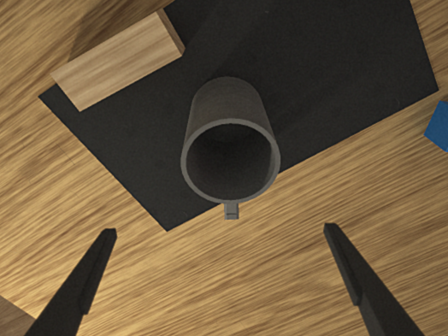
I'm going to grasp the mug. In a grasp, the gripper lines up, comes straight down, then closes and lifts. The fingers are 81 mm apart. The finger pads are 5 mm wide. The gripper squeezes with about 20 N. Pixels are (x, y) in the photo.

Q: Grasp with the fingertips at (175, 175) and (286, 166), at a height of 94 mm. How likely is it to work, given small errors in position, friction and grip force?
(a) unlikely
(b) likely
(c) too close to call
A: b
